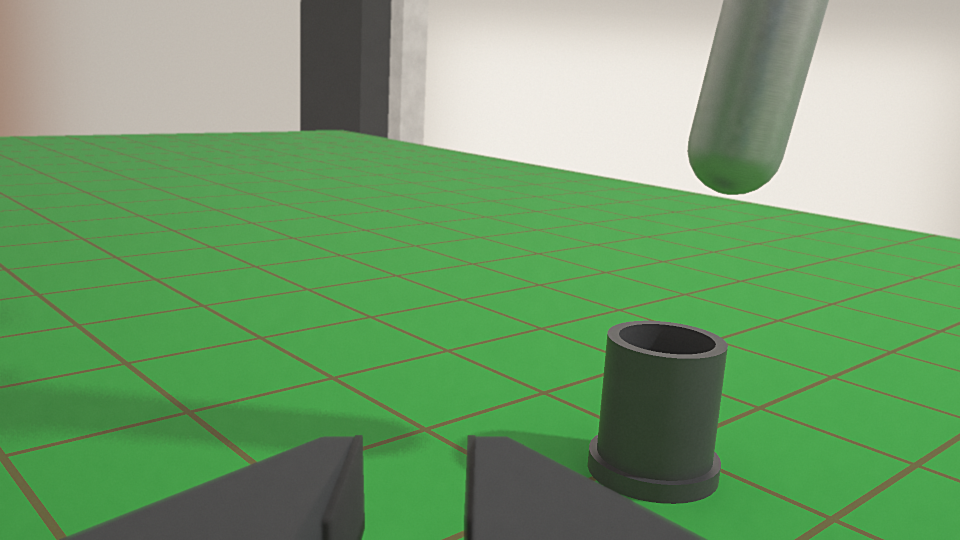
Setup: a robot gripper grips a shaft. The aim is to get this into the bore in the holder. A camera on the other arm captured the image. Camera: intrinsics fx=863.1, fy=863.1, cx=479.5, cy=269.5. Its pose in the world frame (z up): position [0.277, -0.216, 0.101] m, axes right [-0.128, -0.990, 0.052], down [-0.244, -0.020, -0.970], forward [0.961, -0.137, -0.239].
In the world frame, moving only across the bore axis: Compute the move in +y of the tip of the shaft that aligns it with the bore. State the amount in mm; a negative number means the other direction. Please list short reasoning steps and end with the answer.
Move right ≈ -9.3 mm, along [-0.38, -0.92, 0.00]
Move away from the camera ≈ -2.3 mm, along [0.92, -0.38, 0.00]
y: -9.3 × -0.92 + -2.3 × -0.38 = 9.4 mm
Answer: 9.4

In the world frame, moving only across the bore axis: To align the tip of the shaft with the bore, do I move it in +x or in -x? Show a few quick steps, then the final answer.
Move right ≈ -9.3 mm, along [-0.38, -0.92, 0.00]
Move away from the camera ≈ -2.3 mm, along [0.92, -0.38, 0.00]
x: -9.3 × -0.38 + -2.3 × 0.92 = 1.4 mm
Answer: +x

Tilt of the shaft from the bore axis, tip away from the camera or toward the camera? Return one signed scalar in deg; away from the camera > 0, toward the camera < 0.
3

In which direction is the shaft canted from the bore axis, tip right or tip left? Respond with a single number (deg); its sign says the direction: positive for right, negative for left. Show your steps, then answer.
Tip at (723, 192)
30 mm back along its center line: (757, 65)
If it were straight, that would be at (739, 62)
The difference has a component of 18.7 px right
At about 4.56 px/mm, that's 18.7 / 4.56 = 4.1 mm
Its top leans asin(4.1 / 30) = 8° that way, so its tip points left
Answer: -8

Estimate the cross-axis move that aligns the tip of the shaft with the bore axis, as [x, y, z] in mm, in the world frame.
[1.4, 9.5, 0.0]

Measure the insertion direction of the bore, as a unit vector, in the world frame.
[0.00, 0.00, -1.00]
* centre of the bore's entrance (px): (666, 338)
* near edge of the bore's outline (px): (664, 353)
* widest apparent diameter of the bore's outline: 97 px
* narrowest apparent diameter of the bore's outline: 28 px
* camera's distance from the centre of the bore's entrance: 22.0 cm
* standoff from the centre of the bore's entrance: 37.0 mm
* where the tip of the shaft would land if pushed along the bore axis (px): (705, 340)
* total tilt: 8°
